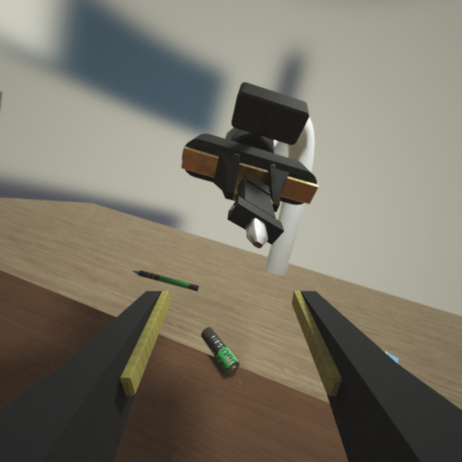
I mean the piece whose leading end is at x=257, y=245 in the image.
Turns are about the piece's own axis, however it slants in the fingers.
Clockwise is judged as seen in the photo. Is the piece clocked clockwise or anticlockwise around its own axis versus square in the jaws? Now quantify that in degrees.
Clockwise, 17°
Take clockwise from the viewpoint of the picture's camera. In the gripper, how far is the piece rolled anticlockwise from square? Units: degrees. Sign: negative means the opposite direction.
-17
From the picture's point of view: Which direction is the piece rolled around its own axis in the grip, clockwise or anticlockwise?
Clockwise
